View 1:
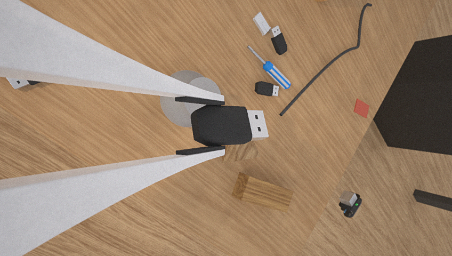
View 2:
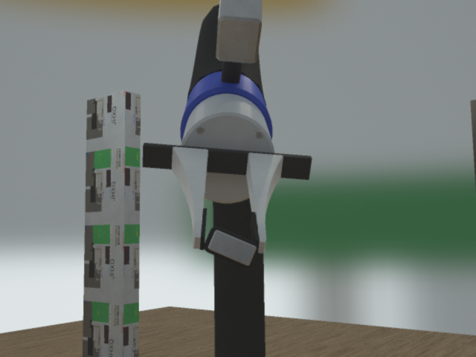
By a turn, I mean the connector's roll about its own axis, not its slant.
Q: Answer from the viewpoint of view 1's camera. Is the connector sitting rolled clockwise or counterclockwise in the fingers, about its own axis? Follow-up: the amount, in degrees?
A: 19° counterclockwise
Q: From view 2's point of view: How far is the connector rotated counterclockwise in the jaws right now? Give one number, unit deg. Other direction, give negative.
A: -19
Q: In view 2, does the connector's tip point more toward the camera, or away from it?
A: Toward
